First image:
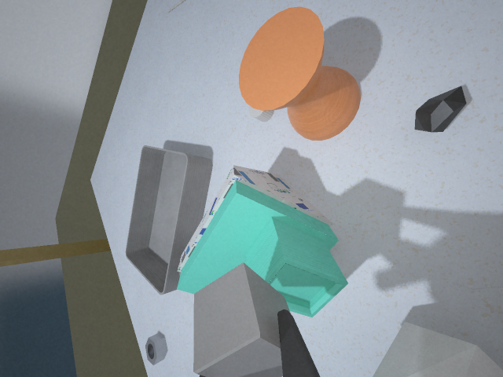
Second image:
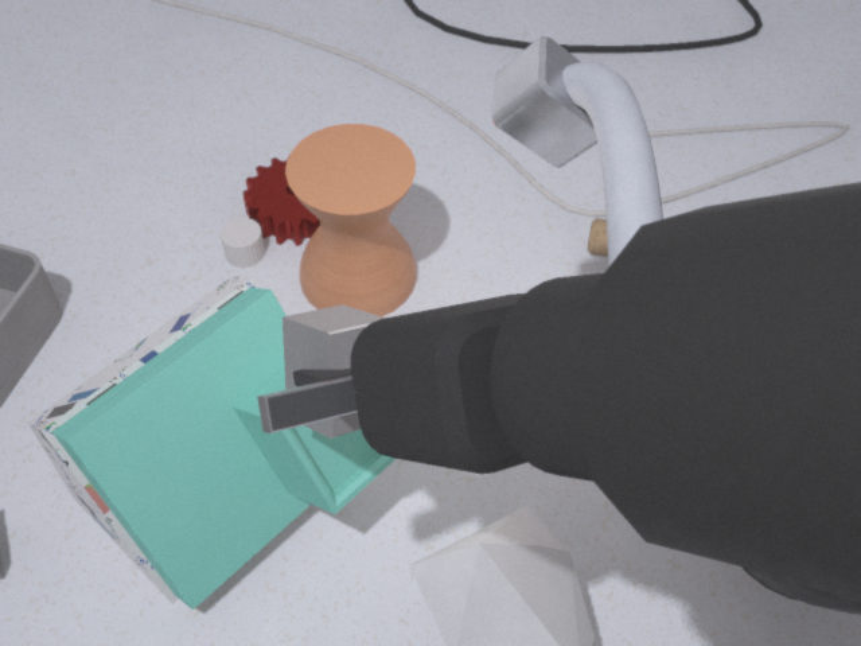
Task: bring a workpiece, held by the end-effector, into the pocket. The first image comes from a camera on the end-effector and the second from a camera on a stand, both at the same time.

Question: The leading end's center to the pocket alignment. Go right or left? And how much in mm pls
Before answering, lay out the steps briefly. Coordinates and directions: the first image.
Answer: Leading end at [242, 294], pocket at [299, 291]
Gap along the axis ≈ 15.0 mm
Pushed straight in, it lands at [241, 268]
Its miss has a component of 52.5 px left
Scale that way ≈ 1.79 px/mm
Offset = 52.5 / 1.79 = 29.3 mm
So: 29.3 mm right
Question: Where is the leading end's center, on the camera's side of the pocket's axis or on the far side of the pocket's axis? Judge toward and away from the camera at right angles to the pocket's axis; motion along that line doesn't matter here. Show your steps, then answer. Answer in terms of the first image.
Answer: The first image: leading end at [242, 294], pocket at [299, 291]
The second image: leading end at [313, 360], pocket at [340, 440]
Let g be the gap along the axis, d the offset away from the first image's camera, and s the offset to the right in the first image
s ≈ -29.3 mm
In the first image it looks -5.5 mm out along the axis: 0.82 g + 0.56 d + 0.07 s = -5.5
In the second image it looks -24.2 mm across the axis (down is positive): 0.99 d - 0.12 s = -24.2
Solving: g = 14.9 mm, d = -28.0 mm
So: camera's side
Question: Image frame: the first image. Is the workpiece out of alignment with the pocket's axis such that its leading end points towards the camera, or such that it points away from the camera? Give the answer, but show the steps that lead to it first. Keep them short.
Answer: Leading end at [242, 294]
20 mm back along its center line: [252, 341]
If it were straight, that would be at [246, 341]
The difference has a component of 2.6 px away from the camera
At about 1.46 px/mm, that's 2.6 / 1.46 = 1.8 mm
Its back end leans asin(1.8 / 20) = 5° that way, so its leading end points towards the camera
So: towards
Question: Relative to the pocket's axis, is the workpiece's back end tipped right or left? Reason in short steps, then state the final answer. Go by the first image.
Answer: Leading end at [242, 294]
20 mm back along its center line: [252, 341]
If it were straight, that would be at [246, 341]
The difference has a component of 5.7 px right
At about 2.59 px/mm, that's 5.7 / 2.59 = 2.2 mm
Its back end leans asin(2.2 / 20) = 6° that way, so its leading end points left
So: right
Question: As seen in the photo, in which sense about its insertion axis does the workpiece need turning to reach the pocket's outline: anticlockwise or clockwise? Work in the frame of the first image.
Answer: anticlockwise
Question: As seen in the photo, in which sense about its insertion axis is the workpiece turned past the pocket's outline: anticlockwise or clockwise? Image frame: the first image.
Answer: clockwise
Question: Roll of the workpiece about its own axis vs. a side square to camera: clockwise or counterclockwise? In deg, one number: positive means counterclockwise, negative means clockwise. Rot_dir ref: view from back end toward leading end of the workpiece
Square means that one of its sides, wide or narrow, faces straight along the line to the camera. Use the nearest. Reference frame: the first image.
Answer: 28
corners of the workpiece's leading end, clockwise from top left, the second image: [282, 318], [339, 306], [342, 399], [287, 414]
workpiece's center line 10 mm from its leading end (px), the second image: [329, 366]
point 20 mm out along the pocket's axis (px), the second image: [368, 450]
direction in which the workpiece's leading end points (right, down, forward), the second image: [-0.65, -0.19, 0.73]
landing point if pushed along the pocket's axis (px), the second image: [293, 355]
